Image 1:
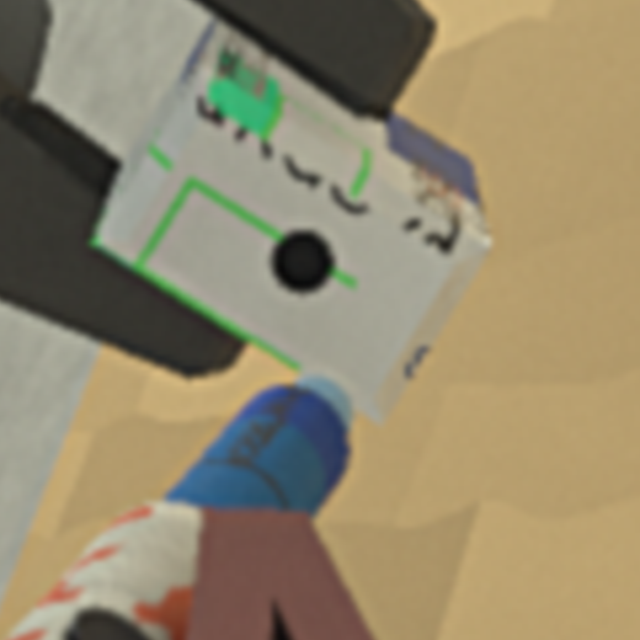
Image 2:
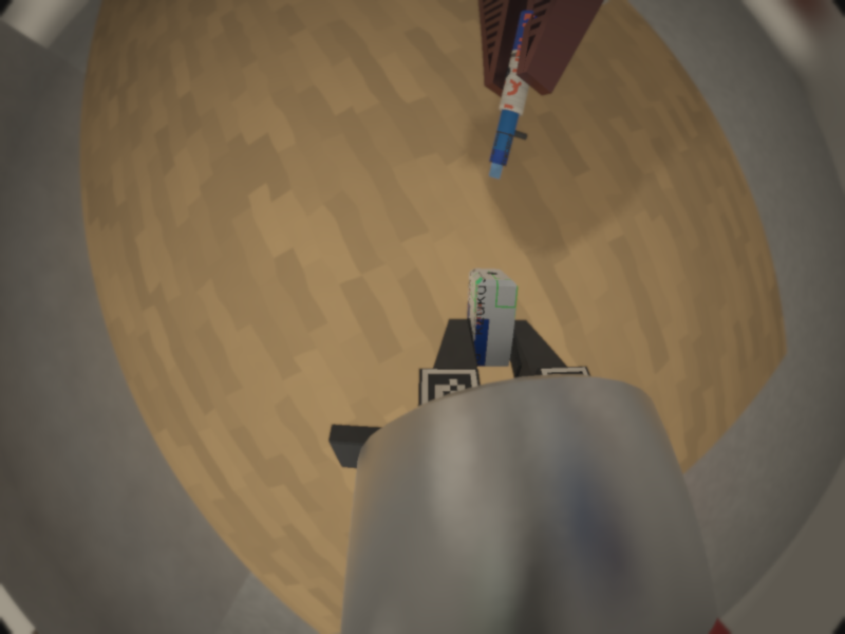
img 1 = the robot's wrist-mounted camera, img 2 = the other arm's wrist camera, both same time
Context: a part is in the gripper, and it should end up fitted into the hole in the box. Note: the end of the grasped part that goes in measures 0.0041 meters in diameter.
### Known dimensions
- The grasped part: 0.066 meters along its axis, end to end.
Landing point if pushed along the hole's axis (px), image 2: (489, 272)

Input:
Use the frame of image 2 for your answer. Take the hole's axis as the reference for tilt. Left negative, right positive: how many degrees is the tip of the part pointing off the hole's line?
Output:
-13°

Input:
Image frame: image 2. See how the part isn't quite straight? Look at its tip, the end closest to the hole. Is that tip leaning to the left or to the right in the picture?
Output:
Left
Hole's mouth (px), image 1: (302, 261)
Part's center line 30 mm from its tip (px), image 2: (513, 99)
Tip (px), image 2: (494, 177)
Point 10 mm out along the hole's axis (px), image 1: (300, 298)
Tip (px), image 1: (318, 411)

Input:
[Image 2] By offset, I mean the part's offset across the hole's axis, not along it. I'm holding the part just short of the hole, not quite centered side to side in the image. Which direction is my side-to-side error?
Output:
Leftward.

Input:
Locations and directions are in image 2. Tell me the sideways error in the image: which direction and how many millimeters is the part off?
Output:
Left, 0.9 mm
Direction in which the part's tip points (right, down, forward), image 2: [-0.20, 0.85, 0.50]
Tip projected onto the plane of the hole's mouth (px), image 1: (323, 262)
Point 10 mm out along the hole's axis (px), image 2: (493, 246)
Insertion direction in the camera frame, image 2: [-0.01, 0.94, 0.33]

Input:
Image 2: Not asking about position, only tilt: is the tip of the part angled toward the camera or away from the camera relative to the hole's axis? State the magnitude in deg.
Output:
Away, 8°

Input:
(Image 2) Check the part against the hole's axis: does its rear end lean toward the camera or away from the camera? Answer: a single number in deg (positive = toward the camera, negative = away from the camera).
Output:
8
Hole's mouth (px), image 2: (492, 273)
